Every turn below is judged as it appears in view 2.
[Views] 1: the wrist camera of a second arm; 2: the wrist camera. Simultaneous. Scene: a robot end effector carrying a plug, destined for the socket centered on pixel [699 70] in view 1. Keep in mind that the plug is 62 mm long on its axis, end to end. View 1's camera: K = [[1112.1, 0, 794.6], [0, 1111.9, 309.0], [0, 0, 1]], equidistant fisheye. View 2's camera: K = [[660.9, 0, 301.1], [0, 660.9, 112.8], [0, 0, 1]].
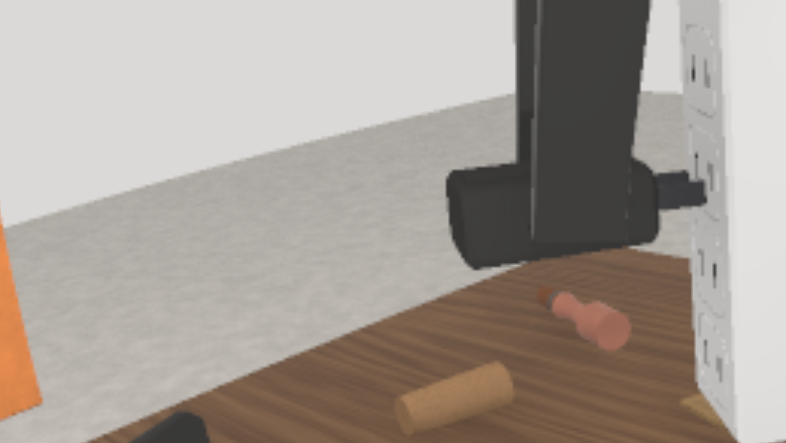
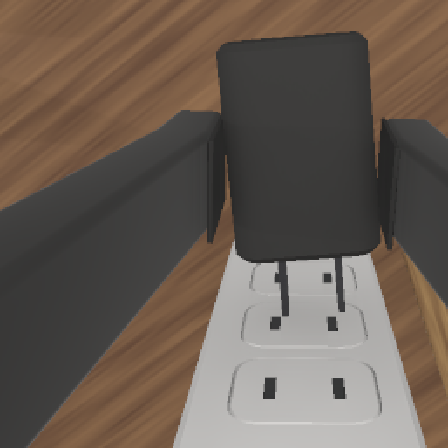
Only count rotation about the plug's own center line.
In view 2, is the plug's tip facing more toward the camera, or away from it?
Away
